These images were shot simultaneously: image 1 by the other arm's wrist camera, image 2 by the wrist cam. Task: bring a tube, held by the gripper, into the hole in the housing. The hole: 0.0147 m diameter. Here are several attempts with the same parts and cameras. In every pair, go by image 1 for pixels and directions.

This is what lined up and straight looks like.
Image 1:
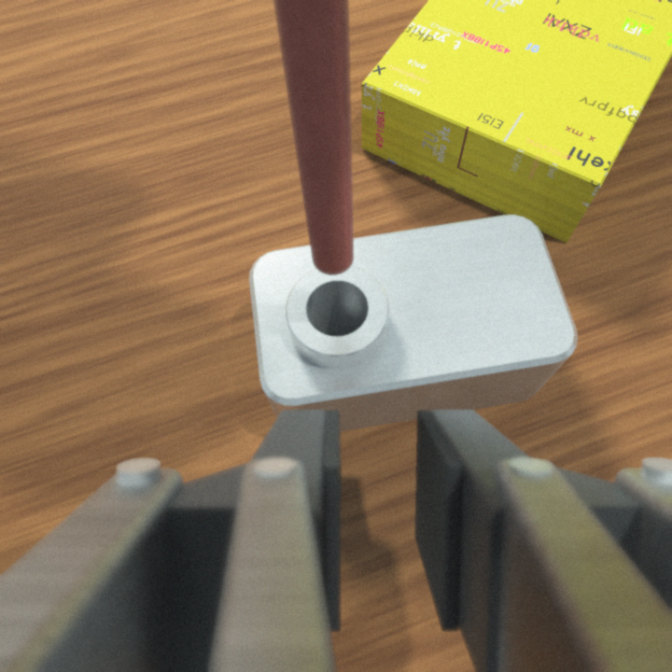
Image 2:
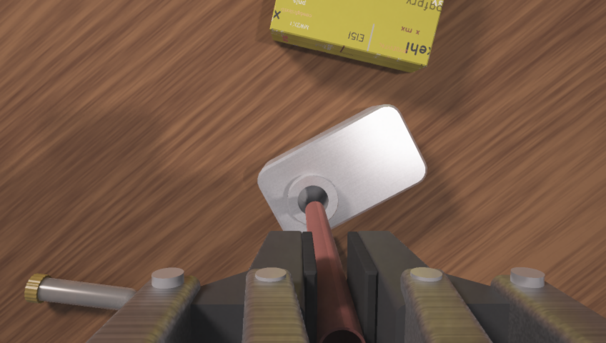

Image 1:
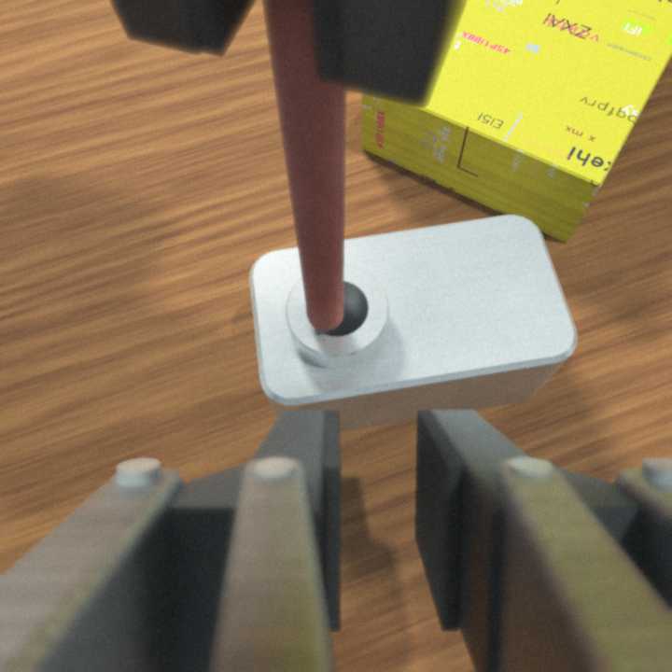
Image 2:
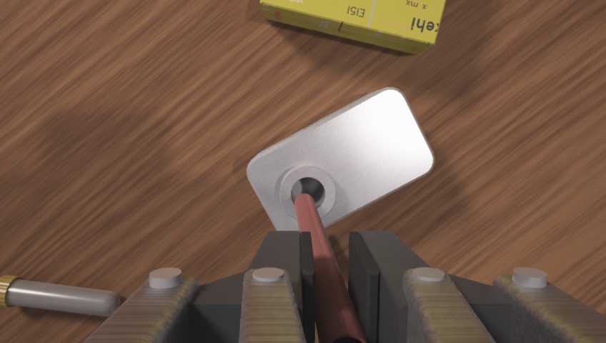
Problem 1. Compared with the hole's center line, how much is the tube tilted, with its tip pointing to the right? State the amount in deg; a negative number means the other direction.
-1

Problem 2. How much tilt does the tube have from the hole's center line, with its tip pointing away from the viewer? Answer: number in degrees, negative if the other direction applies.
3

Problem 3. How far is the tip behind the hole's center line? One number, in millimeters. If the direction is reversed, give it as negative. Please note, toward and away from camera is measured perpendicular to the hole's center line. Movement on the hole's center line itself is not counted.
-2.5

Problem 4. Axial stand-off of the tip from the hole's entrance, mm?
2.5 mm

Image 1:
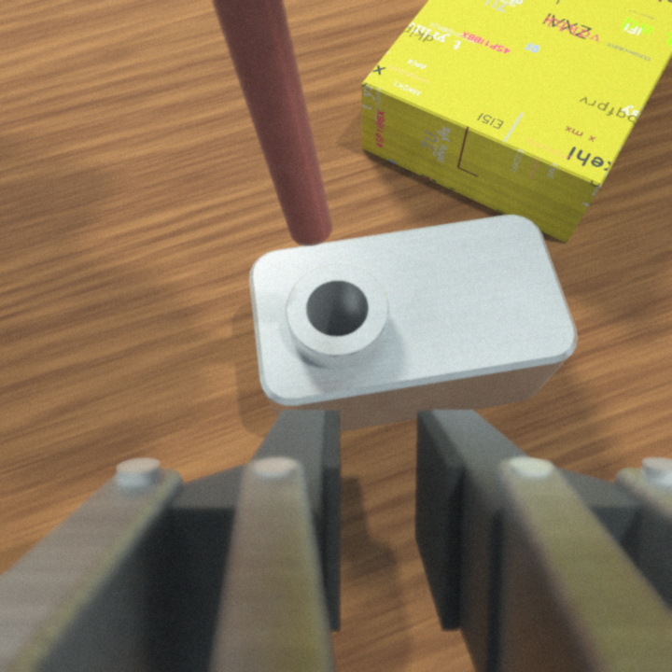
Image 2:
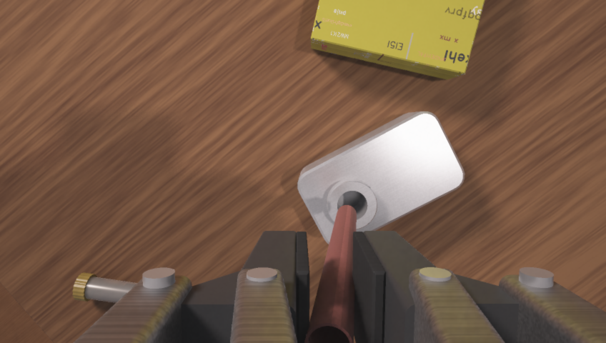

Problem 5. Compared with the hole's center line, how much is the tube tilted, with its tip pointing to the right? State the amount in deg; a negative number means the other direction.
5

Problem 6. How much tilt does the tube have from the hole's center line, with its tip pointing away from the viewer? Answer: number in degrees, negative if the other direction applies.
-3

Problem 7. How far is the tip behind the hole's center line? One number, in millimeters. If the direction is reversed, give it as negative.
3.5

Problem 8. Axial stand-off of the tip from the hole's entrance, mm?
28.2 mm
